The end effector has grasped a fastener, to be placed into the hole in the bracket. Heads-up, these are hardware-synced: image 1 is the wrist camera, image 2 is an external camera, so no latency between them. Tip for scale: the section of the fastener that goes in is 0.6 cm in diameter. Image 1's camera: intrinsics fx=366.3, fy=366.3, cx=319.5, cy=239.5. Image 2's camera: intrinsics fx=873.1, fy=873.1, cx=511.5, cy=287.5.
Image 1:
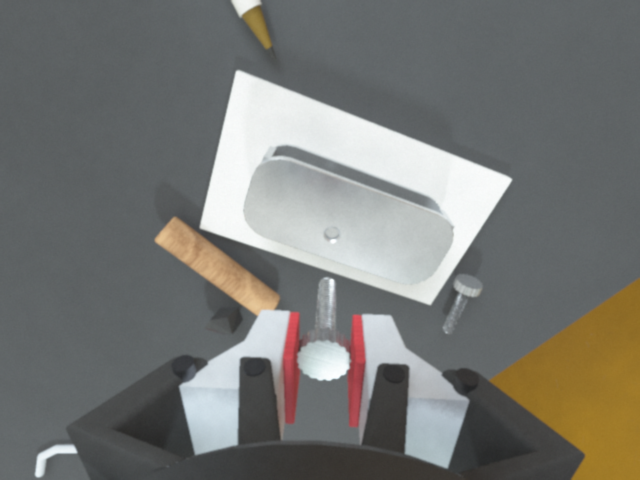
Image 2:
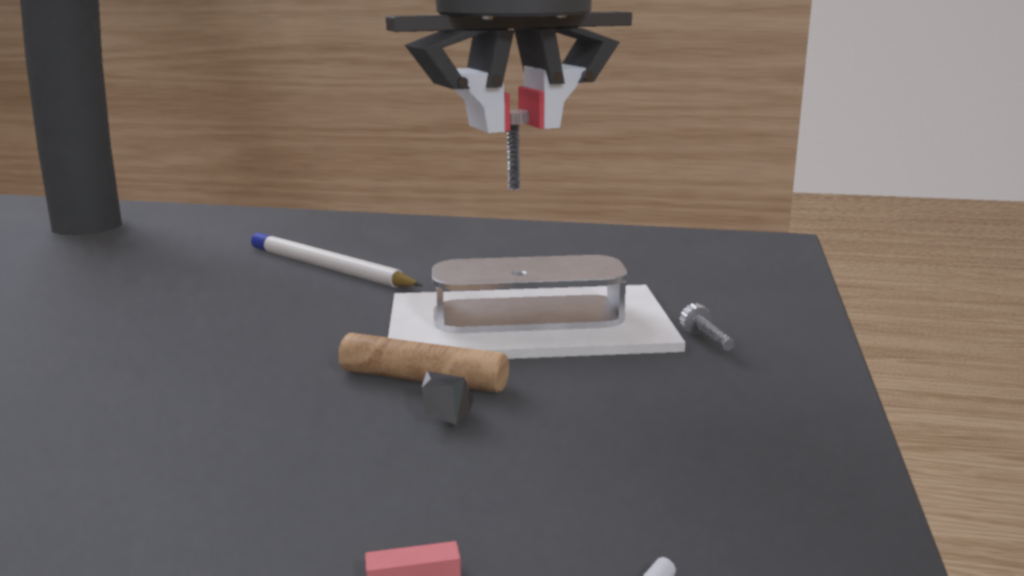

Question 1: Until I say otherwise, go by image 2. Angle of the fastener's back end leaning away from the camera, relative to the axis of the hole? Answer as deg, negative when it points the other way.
0

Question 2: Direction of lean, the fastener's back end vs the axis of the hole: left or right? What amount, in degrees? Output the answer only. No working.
1° left

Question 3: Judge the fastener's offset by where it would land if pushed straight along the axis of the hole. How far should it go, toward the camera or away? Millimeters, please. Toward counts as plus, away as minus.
+0.9 mm

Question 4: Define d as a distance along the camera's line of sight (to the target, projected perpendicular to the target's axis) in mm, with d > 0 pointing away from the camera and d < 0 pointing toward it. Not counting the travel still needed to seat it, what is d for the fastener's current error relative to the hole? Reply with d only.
0.9
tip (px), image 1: [327, 284]
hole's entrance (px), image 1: [332, 234]
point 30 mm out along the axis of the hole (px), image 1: [331, 271]
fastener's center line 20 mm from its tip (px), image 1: [325, 322]
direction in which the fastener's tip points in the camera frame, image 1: [0.05, -0.46, 0.89]
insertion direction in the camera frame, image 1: [0.04, -0.47, 0.88]
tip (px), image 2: [514, 188]
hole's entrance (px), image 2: [518, 272]
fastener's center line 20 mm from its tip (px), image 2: [513, 145]
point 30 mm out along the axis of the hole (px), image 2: [517, 211]
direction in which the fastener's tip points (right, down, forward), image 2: [0.02, 0.95, 0.32]
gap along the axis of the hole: 40.7 mm
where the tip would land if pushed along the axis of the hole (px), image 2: [514, 272]
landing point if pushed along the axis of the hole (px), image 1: [329, 231]

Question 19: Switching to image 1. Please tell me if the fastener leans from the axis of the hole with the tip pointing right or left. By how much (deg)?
0°
